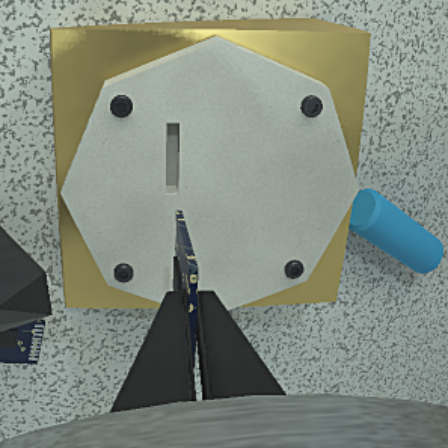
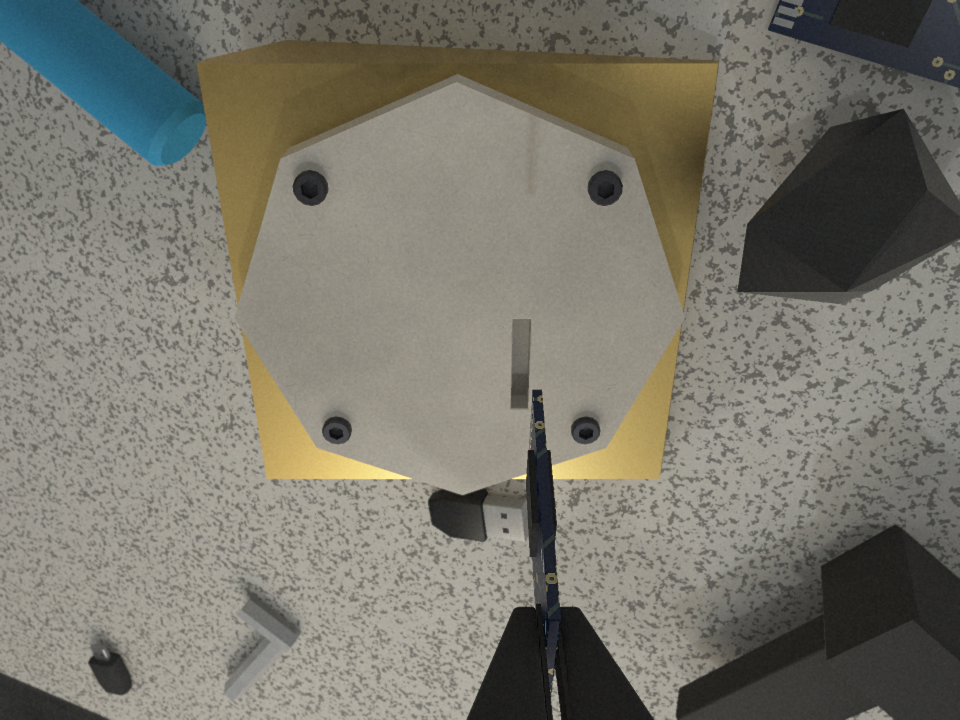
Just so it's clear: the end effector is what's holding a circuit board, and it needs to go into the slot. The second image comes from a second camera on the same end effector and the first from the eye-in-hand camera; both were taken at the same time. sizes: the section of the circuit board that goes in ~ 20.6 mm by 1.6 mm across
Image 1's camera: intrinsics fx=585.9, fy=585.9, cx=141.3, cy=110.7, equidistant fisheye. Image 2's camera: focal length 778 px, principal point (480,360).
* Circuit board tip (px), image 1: (178,249)
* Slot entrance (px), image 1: (172,158)
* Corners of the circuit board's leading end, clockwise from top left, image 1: (175,210), (182,210), (180,287), (174,287)
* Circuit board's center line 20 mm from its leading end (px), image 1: (184,278)
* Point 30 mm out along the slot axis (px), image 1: (178,200)
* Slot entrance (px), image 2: (520,365)
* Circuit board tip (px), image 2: (534,432)
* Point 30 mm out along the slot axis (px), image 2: (527,443)
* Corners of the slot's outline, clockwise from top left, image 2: (512,319), (531,319), (528,408), (510,408)
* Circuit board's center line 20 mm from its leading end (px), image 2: (540,526)
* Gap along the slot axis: 39.7 mm
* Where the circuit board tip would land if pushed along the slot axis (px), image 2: (523,327)
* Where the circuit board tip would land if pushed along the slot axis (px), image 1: (171,186)
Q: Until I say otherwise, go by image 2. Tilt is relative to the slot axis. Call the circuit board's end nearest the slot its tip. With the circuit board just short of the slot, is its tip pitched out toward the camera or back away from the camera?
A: Out toward the camera
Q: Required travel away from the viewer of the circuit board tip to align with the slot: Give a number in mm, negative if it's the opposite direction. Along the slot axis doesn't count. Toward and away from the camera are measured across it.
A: 9.3
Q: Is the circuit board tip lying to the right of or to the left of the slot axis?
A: Right
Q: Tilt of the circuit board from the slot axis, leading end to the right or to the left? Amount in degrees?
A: 1° right
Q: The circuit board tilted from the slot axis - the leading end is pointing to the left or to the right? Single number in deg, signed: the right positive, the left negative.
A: 1
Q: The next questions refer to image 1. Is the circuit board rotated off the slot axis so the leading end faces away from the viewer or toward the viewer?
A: Away
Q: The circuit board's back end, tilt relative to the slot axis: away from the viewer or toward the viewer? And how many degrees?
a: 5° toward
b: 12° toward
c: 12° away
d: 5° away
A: b
